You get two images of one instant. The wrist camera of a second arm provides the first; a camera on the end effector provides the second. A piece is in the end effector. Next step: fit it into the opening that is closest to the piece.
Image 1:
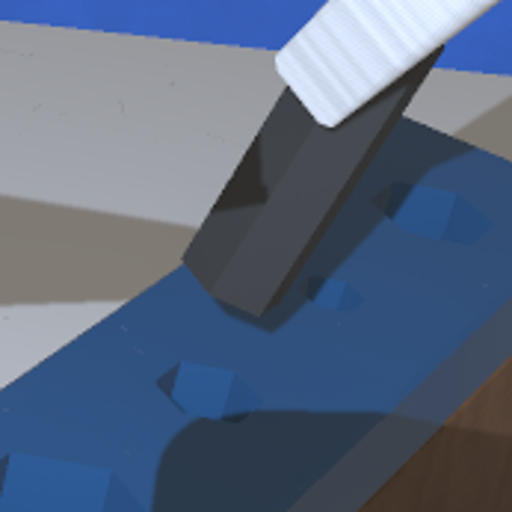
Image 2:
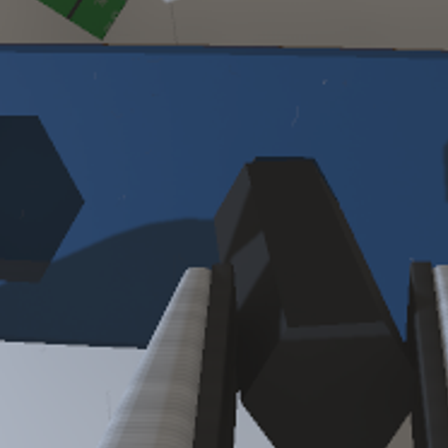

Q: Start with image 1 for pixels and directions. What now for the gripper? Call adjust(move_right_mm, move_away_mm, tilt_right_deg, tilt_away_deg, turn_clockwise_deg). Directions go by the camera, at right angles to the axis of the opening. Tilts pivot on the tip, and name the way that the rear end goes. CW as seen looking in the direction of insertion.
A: adjust(1.4, -0.5, -15, -4, 2)
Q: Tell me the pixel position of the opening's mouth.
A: x=209, y=391
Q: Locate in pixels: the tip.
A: x=230, y=281
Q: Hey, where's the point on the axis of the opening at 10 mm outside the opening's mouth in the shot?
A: x=224, y=336
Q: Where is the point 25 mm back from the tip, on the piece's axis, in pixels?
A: x=316, y=143
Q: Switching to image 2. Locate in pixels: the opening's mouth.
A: x=283, y=207
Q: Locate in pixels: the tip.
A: x=278, y=214
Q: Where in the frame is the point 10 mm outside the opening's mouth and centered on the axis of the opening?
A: x=281, y=216
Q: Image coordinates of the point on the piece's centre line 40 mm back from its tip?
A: x=325, y=365
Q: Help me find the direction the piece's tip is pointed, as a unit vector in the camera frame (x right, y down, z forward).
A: [-0.13, -0.28, 0.95]
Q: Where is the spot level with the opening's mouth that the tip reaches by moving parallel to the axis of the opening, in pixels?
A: x=283, y=197
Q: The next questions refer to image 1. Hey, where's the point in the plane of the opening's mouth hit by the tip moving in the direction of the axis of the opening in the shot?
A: x=200, y=387
